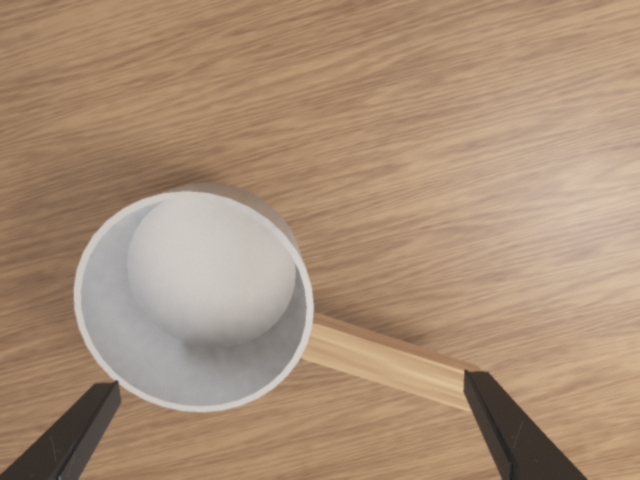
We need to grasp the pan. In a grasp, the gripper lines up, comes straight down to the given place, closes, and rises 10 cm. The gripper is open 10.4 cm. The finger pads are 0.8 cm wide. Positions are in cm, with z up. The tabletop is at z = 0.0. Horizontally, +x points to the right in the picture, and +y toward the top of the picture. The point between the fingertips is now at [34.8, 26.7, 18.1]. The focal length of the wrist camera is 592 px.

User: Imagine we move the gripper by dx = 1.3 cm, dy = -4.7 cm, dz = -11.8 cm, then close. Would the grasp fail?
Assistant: Yes

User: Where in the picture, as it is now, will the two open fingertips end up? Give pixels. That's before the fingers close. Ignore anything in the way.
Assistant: [225, 348] and [426, 341]
